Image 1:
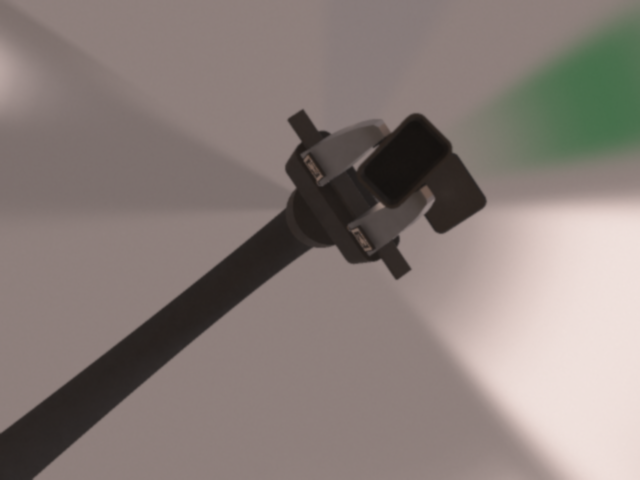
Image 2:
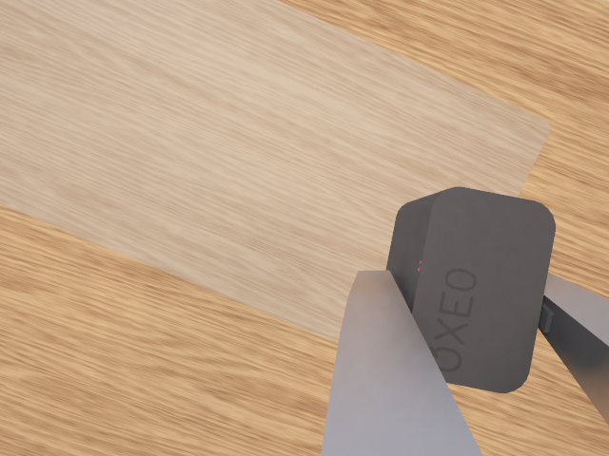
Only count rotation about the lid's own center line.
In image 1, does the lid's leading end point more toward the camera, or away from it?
toward

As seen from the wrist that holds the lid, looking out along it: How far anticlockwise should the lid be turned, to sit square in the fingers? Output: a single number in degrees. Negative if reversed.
+11
